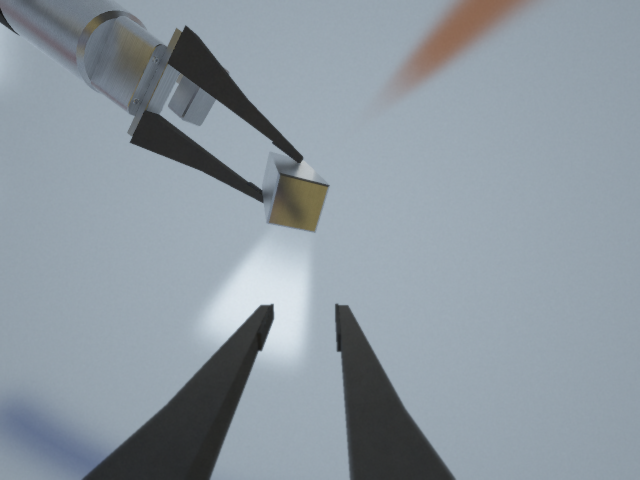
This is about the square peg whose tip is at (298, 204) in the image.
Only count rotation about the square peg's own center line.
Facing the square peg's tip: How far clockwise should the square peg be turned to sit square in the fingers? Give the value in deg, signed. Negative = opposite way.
+19

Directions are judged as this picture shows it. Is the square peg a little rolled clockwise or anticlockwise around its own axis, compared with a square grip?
anticlockwise

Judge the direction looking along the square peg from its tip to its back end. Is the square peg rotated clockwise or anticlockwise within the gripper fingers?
anticlockwise

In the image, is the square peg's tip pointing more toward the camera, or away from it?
toward
